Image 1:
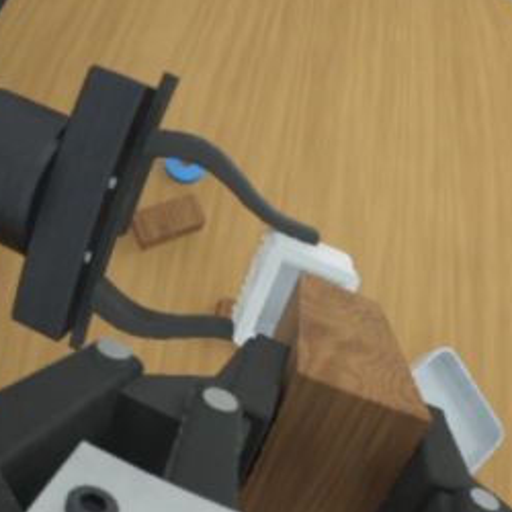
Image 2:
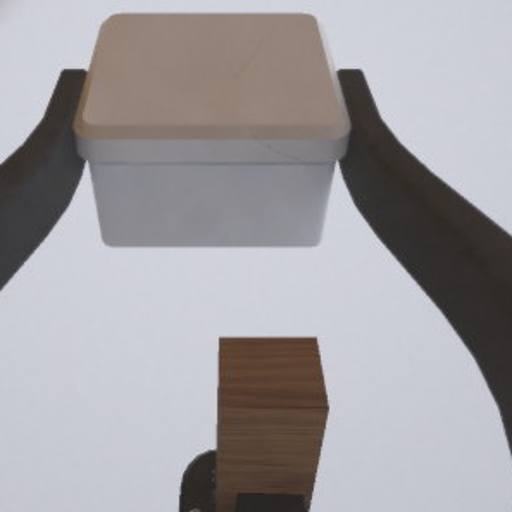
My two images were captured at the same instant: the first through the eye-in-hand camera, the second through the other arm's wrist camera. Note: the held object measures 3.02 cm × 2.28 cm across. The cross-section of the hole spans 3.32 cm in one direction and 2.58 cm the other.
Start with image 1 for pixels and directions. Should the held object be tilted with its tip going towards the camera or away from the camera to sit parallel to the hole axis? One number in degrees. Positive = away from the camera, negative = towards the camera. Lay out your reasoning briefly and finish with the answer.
If it were straight, the held object would be seen about 24° from end-on
It's seen about 21° from end-on
Its rear end leans 24 - 21 = 3° towards the camera, so its tip points away from the camera
Answer: -3
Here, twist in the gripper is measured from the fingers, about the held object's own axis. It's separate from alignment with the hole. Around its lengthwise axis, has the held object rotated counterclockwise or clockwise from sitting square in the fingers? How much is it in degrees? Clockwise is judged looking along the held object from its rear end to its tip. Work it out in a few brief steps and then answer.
Across its tip, its midline runs from [278, 319] to [356, 350]
Square in the fingers, that would run from [278, 319] to [356, 351]
So it's rolled about 0°
Answer: 0°
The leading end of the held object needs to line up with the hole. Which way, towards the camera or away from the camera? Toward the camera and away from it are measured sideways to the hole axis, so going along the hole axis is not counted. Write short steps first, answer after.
Image 1: tip at [318, 335], hole at [295, 310]
Image 2: tip at [271, 369], hole at [212, 179]
Let g be the gap along the axis, d the offset away from image 1's camera, and s the offset to the right in image 1
s ≈ 4.8 mm
In image 1 it looks 8.0 mm out along the axis: 0.35 g + 0.94 d - 0.03 s = 8.0
In image 2 it looks 54.9 mm out along the axis: 0.7 g - 0.43 d - 0.57 s = 54.9
Solving: g = 71.3 mm, d = -17.9 mm
Answer: away
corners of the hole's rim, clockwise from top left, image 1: [282, 262], [341, 285], [308, 355], [251, 334]
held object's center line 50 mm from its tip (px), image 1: [324, 432]
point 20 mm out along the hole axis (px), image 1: [300, 328]
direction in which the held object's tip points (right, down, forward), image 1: [-0.09, -0.21, 0.97]
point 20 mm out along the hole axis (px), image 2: [212, 236]
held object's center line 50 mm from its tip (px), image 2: [262, 461]
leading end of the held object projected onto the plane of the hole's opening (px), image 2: [290, 202]
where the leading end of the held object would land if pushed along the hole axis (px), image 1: [296, 266]
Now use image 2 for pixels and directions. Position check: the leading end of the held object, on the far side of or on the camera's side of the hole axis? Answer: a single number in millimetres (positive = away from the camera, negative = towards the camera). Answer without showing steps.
-5.5
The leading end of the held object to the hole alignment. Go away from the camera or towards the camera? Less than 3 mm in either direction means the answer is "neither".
away
